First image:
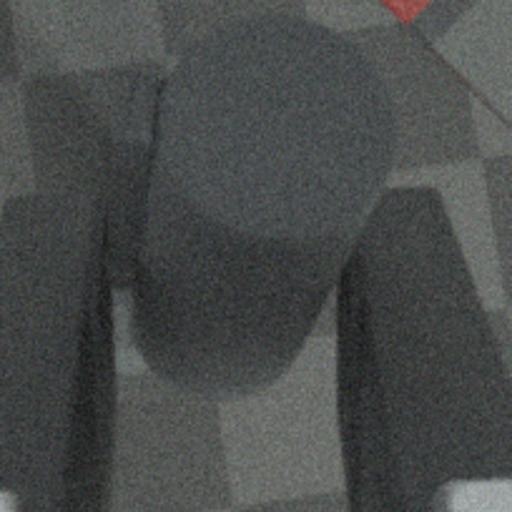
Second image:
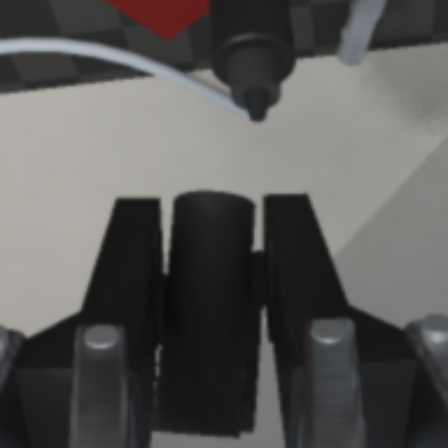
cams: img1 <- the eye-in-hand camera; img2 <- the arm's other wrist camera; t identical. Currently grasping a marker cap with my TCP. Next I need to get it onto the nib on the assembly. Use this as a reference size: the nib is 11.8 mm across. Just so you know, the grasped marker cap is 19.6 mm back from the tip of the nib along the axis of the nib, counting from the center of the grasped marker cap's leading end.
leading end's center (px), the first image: (218, 312)
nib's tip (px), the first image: (124, 321)
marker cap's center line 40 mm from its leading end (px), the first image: (270, 148)
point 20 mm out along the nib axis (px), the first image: (110, 325)
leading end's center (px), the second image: (214, 202)
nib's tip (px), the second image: (258, 117)
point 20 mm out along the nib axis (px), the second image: (264, 199)
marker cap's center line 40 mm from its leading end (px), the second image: (197, 410)
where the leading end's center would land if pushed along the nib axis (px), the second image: (211, 121)
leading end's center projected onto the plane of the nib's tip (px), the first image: (221, 309)

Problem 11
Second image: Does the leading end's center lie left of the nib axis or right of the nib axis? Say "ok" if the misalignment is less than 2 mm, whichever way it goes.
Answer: left

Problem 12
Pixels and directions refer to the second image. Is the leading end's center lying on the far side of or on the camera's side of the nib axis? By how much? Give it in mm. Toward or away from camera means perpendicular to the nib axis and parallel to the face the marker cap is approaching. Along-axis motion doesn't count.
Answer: far side, 0.5 mm

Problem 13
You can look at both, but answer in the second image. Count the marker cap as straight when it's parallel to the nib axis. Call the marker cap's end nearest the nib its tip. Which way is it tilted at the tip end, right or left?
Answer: right

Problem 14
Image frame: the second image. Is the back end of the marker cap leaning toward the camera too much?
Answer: No

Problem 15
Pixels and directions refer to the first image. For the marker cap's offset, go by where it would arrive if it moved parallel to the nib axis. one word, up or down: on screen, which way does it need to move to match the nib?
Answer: down

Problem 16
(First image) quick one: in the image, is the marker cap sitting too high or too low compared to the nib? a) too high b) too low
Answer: a

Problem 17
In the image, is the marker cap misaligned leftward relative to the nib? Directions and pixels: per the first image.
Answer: No

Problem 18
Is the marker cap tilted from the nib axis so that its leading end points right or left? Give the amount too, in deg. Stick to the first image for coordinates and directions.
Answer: left, 6 deg

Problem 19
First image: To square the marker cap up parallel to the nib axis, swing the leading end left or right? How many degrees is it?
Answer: right, 6 deg
